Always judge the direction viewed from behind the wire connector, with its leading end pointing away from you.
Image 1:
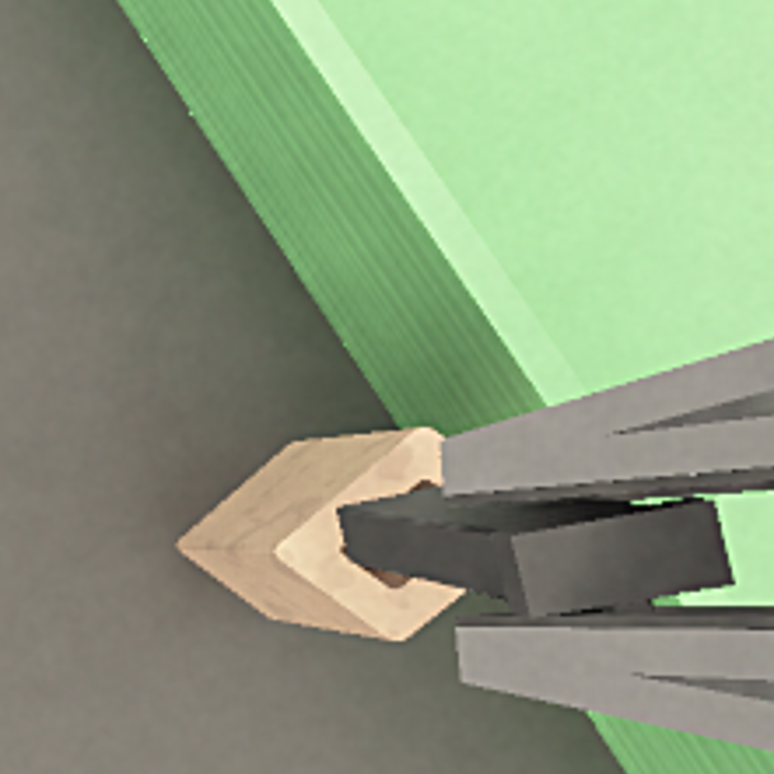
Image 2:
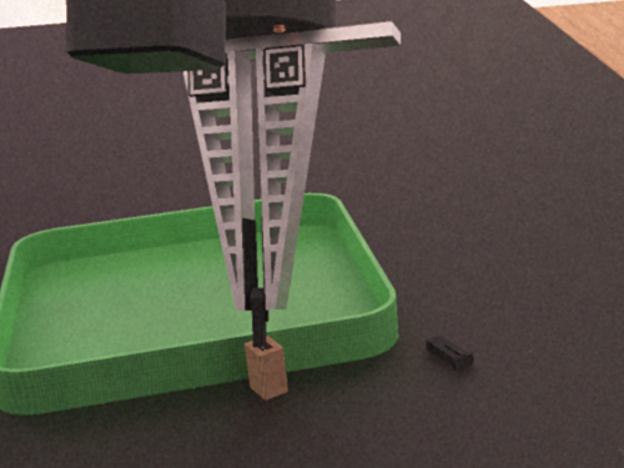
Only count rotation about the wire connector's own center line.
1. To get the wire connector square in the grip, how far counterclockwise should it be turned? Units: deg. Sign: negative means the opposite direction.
-10.6

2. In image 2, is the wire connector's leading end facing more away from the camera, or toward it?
Away

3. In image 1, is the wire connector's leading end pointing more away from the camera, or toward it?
Away
